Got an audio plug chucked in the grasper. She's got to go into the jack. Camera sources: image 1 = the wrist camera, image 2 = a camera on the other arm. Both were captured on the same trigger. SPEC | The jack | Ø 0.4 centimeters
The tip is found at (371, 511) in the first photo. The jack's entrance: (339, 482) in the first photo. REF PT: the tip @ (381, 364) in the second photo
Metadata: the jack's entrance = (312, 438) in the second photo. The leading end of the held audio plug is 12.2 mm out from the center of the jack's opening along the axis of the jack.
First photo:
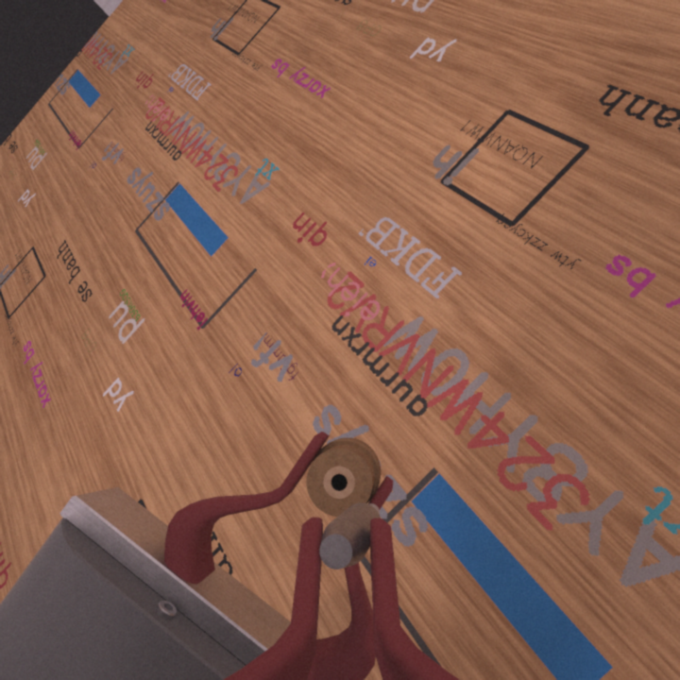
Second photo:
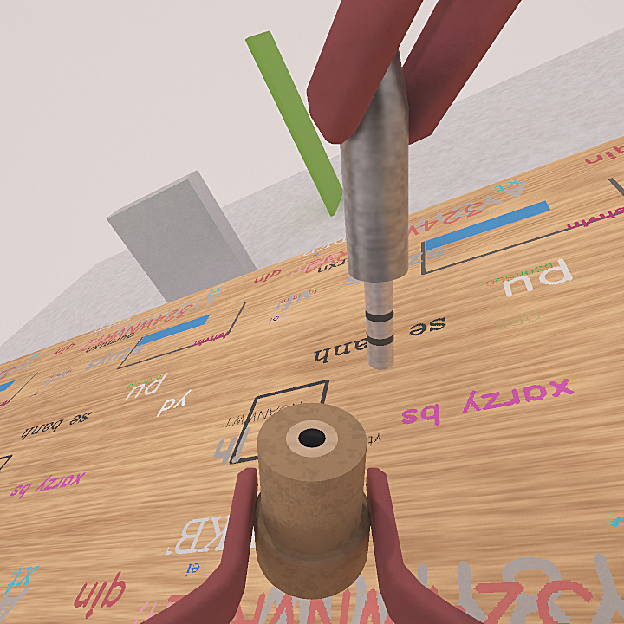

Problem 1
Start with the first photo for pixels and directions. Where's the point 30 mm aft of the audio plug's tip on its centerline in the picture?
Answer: (346, 539)
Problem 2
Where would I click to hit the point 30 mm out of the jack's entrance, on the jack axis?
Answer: (322, 504)
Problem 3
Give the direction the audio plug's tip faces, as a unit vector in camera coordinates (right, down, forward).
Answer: [0.19, 0.18, 0.96]
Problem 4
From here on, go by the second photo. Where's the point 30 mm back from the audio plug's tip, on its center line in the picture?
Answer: (373, 127)
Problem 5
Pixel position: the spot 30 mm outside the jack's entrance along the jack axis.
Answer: (312, 240)
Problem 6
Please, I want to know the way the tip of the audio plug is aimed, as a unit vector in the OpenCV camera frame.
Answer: [0.10, 0.87, 0.48]
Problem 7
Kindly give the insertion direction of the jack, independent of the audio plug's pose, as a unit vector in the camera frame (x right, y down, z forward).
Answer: [0.00, 0.88, 0.48]
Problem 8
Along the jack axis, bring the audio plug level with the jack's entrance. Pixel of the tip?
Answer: (375, 433)
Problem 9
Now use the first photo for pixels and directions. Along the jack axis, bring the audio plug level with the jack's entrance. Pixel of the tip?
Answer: (373, 502)
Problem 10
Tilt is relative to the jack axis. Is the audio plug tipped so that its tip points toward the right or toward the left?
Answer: Its tip points toward the right.
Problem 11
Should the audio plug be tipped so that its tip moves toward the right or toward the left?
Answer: Its tip should move toward the left.
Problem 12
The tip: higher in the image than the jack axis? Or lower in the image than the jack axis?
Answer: lower
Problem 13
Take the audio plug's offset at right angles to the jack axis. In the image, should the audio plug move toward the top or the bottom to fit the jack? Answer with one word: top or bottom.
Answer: top
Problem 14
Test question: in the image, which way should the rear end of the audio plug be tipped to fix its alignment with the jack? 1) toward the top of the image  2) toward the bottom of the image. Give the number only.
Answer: 2
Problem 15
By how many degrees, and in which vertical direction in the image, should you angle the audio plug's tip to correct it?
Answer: 3° up
